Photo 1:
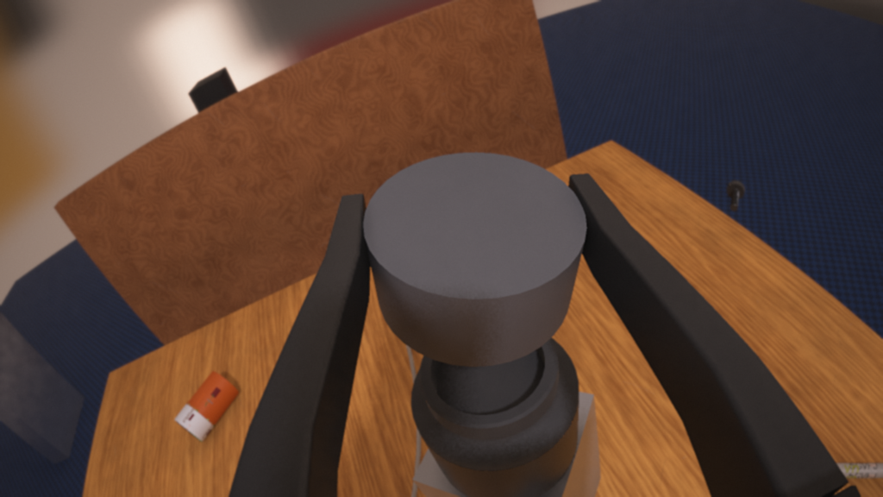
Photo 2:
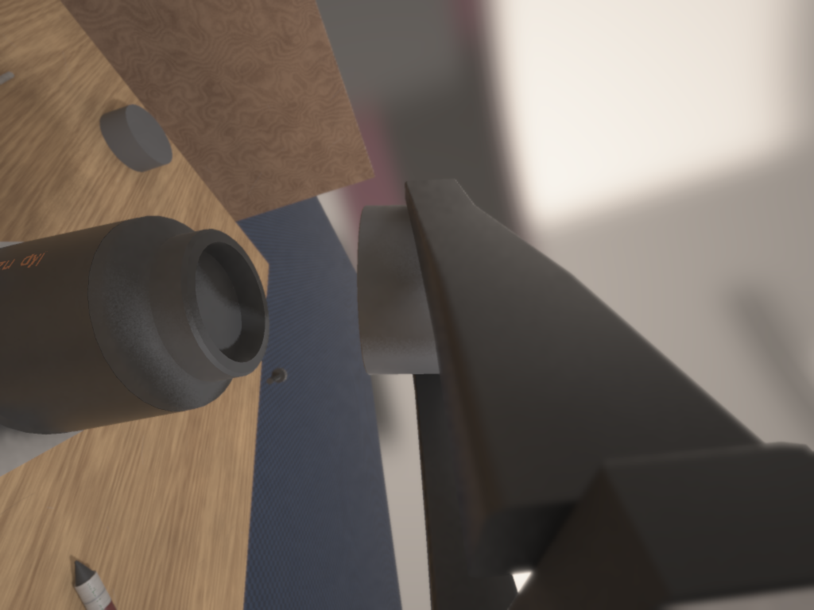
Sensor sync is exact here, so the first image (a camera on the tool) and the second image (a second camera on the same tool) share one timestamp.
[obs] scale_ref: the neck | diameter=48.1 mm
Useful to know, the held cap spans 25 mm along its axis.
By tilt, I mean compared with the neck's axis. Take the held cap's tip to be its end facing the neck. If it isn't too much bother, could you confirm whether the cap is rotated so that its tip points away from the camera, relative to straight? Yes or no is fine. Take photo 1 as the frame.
Yes
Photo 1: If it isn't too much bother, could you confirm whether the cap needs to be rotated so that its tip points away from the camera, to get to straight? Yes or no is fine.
No
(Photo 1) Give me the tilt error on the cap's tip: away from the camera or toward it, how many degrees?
Away from the camera, 5°
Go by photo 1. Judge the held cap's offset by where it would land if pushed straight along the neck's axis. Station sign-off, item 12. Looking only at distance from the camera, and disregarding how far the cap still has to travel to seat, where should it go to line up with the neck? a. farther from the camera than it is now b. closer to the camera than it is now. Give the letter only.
a
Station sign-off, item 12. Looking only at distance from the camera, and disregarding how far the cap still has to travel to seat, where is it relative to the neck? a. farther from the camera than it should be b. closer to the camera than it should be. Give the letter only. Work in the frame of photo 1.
b
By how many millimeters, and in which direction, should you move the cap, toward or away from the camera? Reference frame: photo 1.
5.1 mm away from the camera
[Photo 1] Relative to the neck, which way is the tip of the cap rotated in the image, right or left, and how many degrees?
Left, 10 degrees
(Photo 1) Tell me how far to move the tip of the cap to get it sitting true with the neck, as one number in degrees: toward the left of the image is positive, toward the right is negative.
-10°
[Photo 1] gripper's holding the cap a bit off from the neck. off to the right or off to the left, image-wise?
to the right
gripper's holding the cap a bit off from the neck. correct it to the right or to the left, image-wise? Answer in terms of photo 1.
to the left
